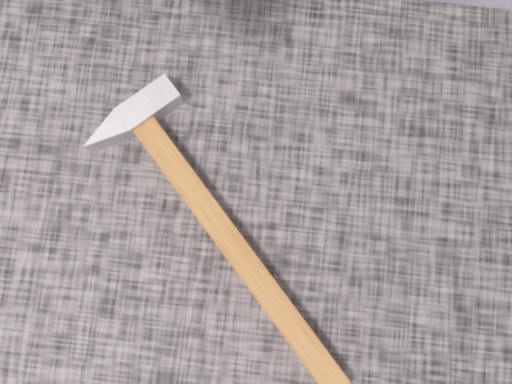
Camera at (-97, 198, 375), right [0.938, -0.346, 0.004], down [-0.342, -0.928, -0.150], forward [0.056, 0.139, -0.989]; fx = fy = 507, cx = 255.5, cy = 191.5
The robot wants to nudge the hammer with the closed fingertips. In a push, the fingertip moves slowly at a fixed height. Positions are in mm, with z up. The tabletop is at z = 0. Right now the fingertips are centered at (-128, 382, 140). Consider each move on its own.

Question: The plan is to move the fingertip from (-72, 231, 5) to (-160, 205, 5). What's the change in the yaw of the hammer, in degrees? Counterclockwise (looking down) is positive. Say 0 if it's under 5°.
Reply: -33

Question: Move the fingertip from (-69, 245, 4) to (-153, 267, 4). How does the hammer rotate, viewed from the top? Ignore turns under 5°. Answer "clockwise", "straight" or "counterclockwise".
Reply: clockwise

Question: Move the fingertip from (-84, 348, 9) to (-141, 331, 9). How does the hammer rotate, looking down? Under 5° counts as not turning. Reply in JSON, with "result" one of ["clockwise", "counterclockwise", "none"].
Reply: {"result": "counterclockwise"}

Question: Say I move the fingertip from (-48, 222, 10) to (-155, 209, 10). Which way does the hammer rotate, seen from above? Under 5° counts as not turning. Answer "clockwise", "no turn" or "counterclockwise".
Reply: clockwise

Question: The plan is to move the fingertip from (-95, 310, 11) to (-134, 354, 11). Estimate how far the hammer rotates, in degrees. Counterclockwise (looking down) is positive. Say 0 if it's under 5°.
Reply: 32

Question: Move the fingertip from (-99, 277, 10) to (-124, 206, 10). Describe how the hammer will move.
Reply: It slides, and turns clockwise by about 15° (seen from above).

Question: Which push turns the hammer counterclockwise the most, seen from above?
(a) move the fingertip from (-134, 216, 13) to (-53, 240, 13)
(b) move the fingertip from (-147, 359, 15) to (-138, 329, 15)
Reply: (a)

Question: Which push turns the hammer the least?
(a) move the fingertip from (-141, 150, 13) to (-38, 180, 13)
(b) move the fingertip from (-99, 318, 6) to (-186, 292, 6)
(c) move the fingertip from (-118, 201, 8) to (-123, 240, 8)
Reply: (c)

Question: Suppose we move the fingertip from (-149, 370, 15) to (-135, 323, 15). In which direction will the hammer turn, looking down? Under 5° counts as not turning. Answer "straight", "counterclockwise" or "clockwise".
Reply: straight

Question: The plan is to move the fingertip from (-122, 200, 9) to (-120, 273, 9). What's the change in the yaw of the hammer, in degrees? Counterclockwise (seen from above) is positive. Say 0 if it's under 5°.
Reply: 14
